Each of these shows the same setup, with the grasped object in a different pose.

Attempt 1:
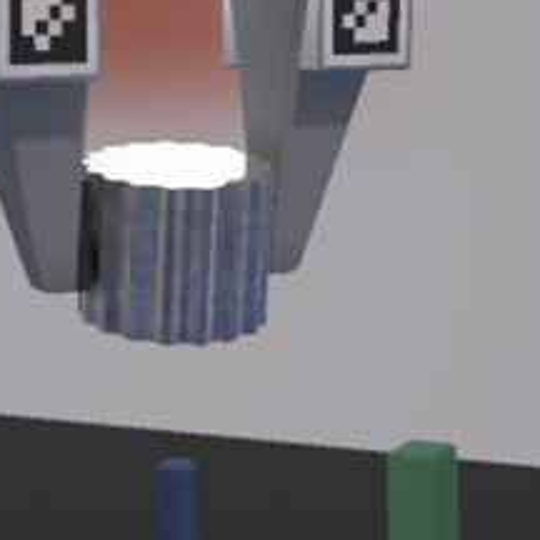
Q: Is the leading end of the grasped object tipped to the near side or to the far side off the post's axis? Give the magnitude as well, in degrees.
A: far side, 11°

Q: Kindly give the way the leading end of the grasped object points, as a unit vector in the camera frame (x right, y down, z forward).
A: [-0.01, 0.97, 0.23]

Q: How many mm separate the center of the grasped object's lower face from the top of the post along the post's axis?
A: 23.2 mm

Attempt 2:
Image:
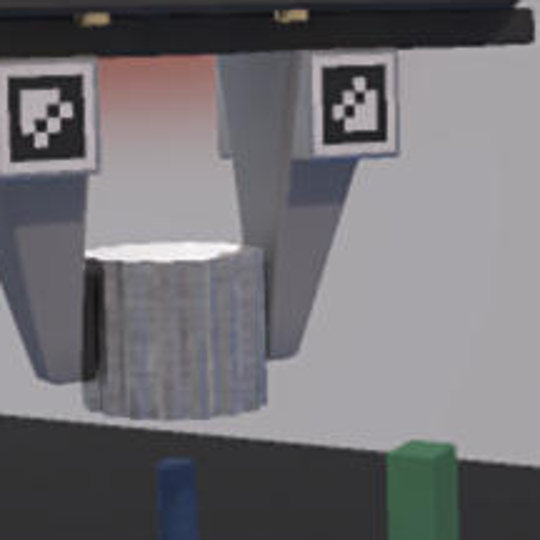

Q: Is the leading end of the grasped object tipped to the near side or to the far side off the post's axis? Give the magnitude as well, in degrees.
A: 0°

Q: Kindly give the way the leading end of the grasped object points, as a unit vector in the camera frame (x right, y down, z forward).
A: [0.04, 1.00, 0.05]

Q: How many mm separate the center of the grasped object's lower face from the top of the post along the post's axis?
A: 9.0 mm

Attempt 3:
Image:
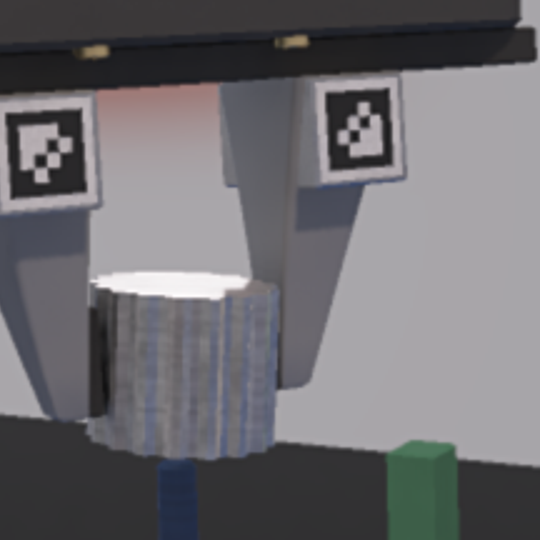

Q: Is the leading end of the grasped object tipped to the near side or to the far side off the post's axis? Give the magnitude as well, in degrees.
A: far side, 1°

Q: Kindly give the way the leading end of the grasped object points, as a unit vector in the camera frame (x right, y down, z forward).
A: [-0.02, 1.00, 0.07]

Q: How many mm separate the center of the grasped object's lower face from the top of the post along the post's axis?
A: 4.4 mm

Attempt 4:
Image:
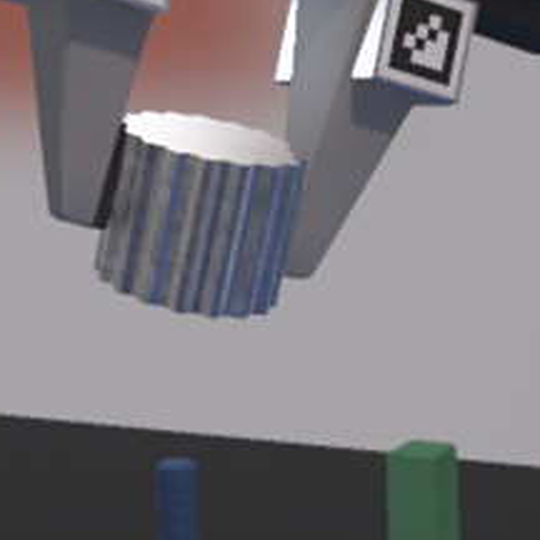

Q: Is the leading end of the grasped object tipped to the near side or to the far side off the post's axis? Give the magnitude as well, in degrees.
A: far side, 11°

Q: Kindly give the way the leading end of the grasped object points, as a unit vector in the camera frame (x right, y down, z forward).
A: [-0.16, 0.95, 0.26]

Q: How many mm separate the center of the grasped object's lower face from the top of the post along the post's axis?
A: 27.3 mm

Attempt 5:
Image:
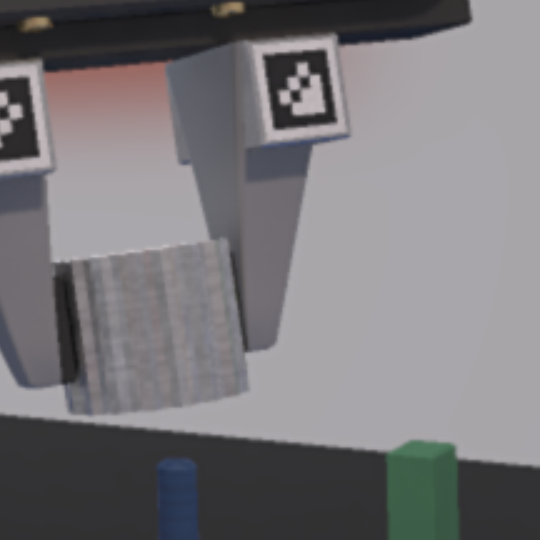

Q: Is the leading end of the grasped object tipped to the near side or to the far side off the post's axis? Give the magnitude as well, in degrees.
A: near side, 5°

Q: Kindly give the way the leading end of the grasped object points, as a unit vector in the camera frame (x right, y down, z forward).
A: [0.14, 0.99, -0.05]

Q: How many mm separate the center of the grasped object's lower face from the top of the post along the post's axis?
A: 9.1 mm

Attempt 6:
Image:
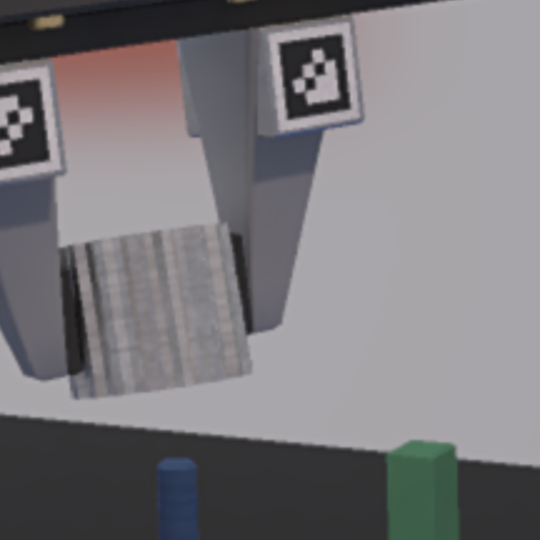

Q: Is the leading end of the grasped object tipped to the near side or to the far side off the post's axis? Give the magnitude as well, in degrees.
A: near side, 7°

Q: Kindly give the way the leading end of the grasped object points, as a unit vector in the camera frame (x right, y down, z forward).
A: [0.15, 0.98, -0.09]

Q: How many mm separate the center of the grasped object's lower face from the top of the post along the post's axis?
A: 11.2 mm

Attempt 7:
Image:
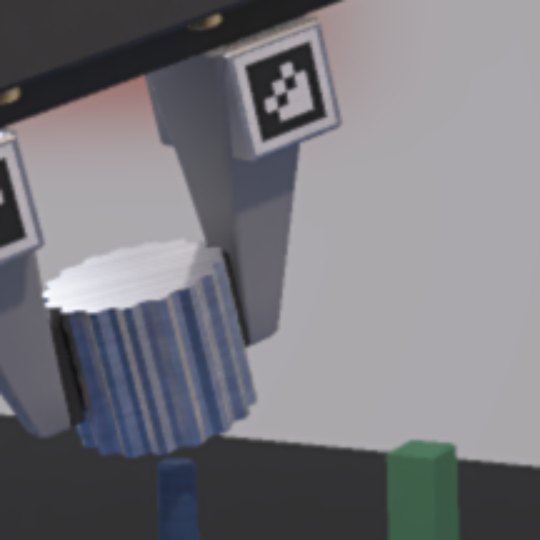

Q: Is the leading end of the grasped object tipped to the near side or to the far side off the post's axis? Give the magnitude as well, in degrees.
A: far side, 13°

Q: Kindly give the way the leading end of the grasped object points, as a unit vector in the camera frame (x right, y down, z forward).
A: [0.26, 0.94, 0.24]

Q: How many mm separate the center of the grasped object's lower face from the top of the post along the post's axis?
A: 7.1 mm

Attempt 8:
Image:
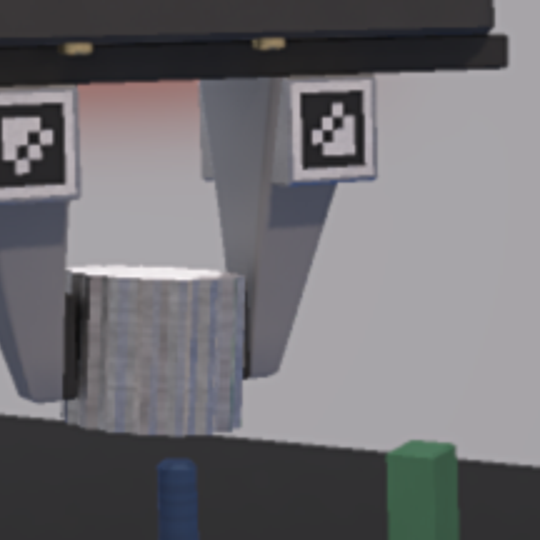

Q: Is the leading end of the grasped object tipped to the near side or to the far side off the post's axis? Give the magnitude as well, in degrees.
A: near side, 3°

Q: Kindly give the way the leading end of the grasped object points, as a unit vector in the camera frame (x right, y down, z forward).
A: [-0.03, 1.00, 0.01]

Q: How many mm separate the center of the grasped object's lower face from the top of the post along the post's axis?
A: 5.1 mm
